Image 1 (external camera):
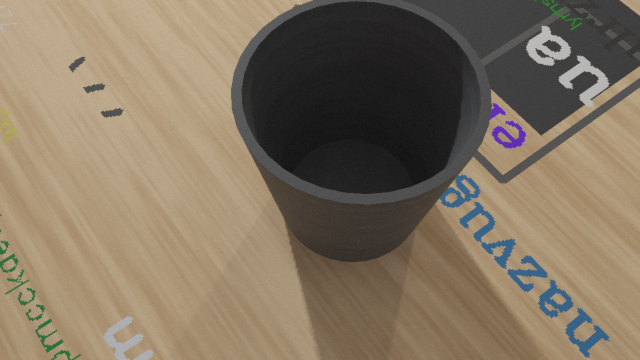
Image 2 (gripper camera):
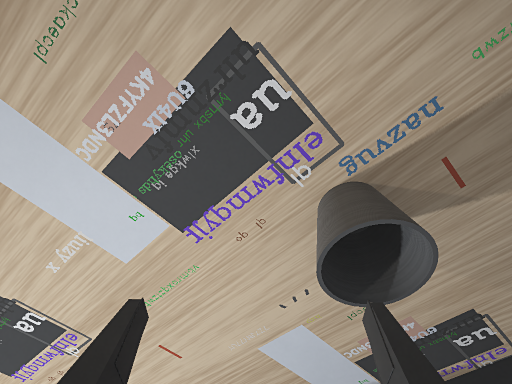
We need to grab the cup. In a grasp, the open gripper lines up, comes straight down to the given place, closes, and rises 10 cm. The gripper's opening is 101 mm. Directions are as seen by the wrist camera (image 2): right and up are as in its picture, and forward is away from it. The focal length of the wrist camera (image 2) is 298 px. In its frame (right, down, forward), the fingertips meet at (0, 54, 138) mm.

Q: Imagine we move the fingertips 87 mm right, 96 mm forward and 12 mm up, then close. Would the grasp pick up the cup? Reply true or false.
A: true

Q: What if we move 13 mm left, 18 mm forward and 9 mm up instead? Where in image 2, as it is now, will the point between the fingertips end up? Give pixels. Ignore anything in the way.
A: (229, 278)

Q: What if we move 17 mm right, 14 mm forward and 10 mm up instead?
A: (287, 278)

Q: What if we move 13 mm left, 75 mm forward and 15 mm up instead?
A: (236, 246)

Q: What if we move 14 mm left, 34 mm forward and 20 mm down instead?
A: (230, 321)

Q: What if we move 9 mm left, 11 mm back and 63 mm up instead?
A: (234, 171)

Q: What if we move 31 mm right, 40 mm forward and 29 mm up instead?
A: (307, 234)
